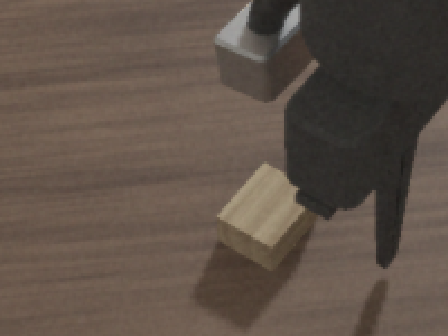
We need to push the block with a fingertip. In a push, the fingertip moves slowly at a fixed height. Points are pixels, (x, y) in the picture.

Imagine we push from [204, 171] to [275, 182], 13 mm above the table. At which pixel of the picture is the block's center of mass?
[268, 216]

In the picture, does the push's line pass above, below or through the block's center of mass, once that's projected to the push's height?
Above it

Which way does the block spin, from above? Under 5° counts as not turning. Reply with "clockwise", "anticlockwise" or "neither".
clockwise
